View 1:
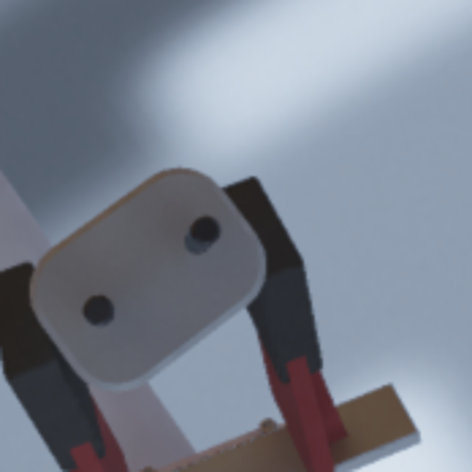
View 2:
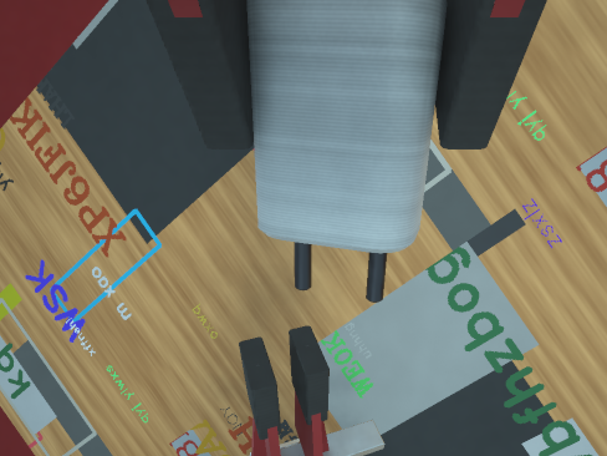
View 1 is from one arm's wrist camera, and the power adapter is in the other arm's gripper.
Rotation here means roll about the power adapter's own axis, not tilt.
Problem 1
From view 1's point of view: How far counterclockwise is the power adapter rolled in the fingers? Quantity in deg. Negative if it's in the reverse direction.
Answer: +16

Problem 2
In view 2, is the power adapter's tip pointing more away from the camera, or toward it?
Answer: Away
